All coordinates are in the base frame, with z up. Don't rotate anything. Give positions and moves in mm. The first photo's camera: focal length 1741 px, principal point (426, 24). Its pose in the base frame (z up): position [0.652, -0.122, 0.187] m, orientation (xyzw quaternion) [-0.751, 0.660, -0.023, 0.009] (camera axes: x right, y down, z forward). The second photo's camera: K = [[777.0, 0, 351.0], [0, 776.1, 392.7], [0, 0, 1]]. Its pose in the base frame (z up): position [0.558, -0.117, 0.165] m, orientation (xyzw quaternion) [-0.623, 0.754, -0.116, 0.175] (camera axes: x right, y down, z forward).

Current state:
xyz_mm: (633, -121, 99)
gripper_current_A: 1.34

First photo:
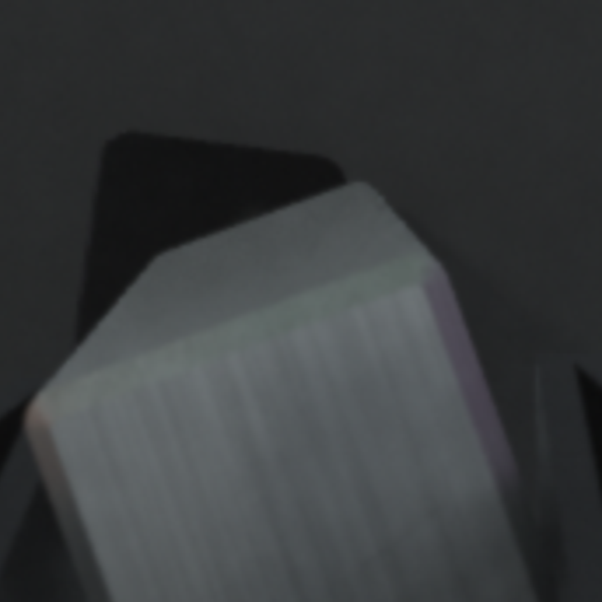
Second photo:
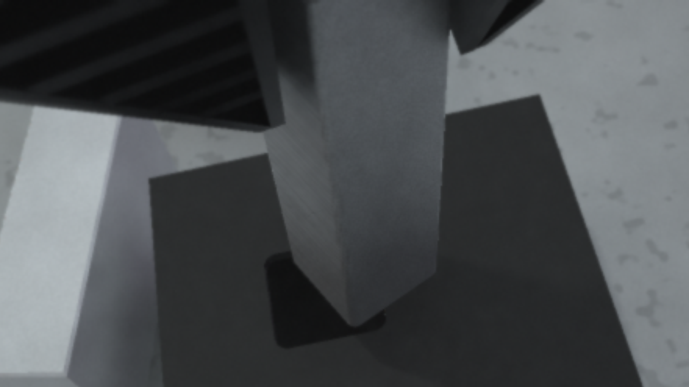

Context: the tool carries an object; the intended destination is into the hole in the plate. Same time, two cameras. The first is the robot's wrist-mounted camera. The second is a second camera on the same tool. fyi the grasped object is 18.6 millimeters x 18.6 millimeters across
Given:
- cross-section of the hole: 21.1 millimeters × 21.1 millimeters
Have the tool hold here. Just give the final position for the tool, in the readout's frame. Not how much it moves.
(633, -121, 99)

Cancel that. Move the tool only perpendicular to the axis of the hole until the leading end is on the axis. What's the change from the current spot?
(3, 8, 0)
